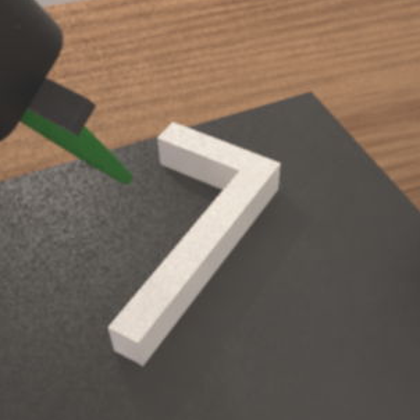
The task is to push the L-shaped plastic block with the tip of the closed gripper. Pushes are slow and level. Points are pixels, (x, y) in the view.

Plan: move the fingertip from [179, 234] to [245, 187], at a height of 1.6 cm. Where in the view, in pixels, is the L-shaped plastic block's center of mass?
[204, 221]

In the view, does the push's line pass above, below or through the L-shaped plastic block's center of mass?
Through it

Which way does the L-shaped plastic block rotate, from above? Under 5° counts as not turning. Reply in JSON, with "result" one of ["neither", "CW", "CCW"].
{"result": "neither"}
